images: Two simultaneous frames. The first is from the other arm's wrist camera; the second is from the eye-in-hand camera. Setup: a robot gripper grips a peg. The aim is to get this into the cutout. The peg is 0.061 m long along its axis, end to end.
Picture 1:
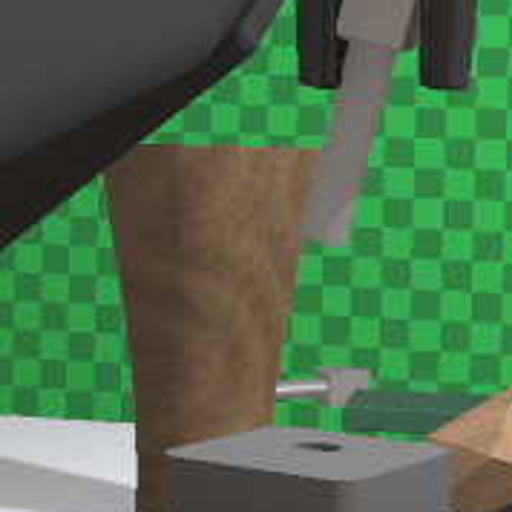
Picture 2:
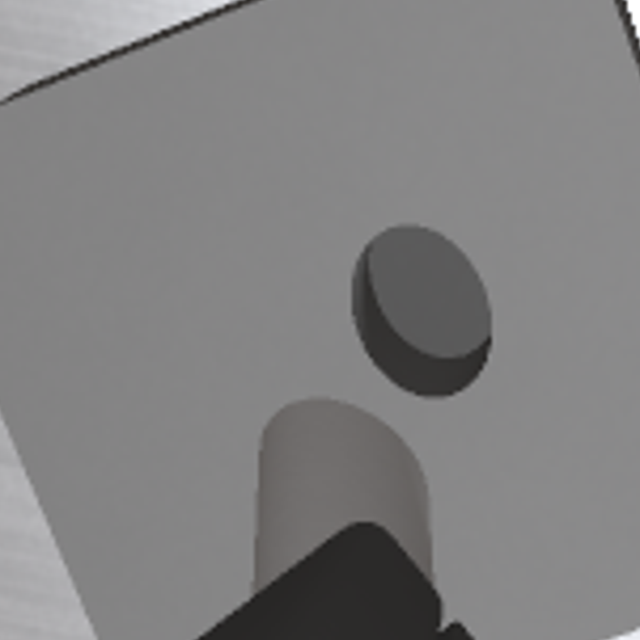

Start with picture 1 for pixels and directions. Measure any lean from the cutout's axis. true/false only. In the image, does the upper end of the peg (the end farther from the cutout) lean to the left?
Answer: false
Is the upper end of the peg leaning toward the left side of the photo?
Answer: No
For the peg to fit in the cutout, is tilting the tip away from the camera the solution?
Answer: No
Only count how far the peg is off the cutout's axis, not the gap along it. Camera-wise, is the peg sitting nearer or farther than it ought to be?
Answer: nearer
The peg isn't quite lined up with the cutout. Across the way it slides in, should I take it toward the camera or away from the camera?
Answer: away
